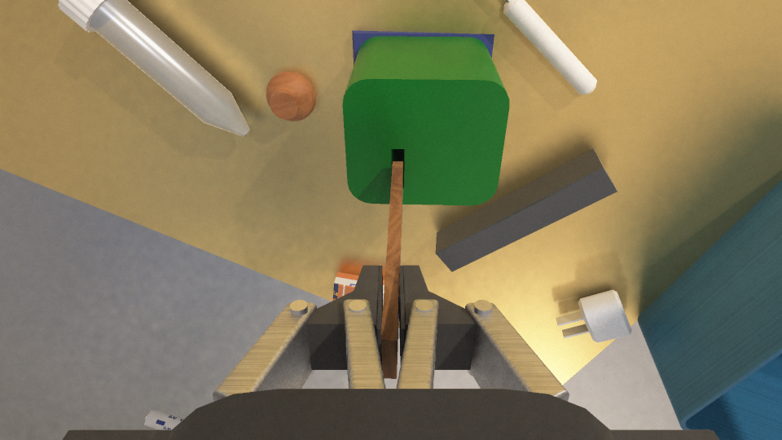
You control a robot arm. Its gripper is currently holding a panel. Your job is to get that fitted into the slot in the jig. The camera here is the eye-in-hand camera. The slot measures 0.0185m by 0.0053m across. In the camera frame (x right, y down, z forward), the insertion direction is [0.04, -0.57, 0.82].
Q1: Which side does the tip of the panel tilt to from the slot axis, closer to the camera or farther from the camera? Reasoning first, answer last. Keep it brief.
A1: If it were straight, the panel would be seen about 30° from end-on
It's seen about 34° from end-on
Its rear end leans 34 - 30 = 4° farther from the camera, so its tip points closer to the camera
Answer: closer

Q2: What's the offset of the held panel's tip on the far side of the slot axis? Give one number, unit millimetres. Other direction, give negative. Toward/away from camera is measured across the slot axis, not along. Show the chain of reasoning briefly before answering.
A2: Tip at (397, 179), slot at (397, 169)
Gap along the axis ≈ 3.1 mm
Pushed straight in, it lands at (398, 175)
Its miss has a component of 6.3 px farther from the camera
Scale that way ≈ 2.09 px/mm
Offset = 6.3 / 2.09 = 3.0 mm
Answer: 3.0

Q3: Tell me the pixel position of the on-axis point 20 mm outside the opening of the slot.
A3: (396, 194)
